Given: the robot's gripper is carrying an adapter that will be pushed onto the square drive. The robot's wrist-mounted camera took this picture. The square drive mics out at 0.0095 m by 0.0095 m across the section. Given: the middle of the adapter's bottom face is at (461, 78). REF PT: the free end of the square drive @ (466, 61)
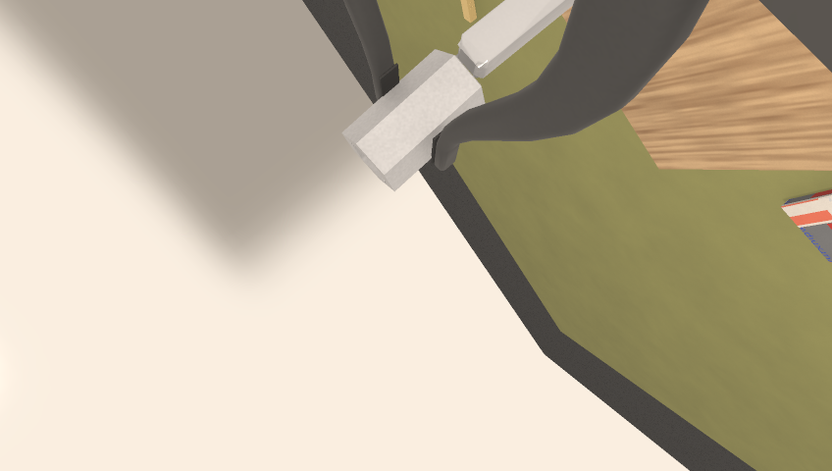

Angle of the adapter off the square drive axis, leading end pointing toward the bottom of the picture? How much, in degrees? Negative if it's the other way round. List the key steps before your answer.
Leading end at (461, 78)
30 mm back along its center line: (371, 159)
If it were straight, that would be at (367, 153)
The difference has a component of 6.8 px toward the bottom of the picture
At about 4.18 px/mm, that's 6.8 / 4.18 = 1.6 mm
Its tail end leans asin(1.6 / 30) = 3° that way, so its leading end points toward the top of the picture
Answer: -3

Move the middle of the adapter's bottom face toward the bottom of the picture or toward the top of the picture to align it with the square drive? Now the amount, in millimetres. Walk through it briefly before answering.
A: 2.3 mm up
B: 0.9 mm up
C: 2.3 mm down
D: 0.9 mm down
Leading end at (461, 78), square drive at (466, 61)
Gap along the axis ≈ 2.7 mm
Pushed straight on, it lands at (469, 71)
Its miss has a component of 9.5 px toward the bottom of the picture
Scale that way ≈ 4.14 px/mm
Offset = 9.5 / 4.14 = 2.3 mm
Answer: A

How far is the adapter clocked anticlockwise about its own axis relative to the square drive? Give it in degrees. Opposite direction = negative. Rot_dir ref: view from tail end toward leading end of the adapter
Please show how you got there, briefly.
Across its leading end, its midline runs from (439, 60) to (484, 97)
Matched to the square drive, that would run from (438, 54) to (484, 101)
So it's rolled about 18° anticlockwise
Answer: +18

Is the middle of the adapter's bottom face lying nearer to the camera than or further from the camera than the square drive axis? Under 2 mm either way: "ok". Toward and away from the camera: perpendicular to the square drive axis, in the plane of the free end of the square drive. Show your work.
Leading end at (461, 78), square drive at (466, 61)
Gap along the axis ≈ 2.7 mm
Pushed straight on, it lands at (469, 71)
Its miss has a component of 3.8 px further from the camera
Scale that way ≈ 1.52 px/mm
Offset = 3.8 / 1.52 = 2.5 mm
Answer: Further

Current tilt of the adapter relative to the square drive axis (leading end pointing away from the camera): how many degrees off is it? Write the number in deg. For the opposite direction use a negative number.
-3

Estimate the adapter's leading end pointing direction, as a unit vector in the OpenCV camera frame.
[0.73, -0.68, 0.07]

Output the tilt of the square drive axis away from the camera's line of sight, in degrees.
69
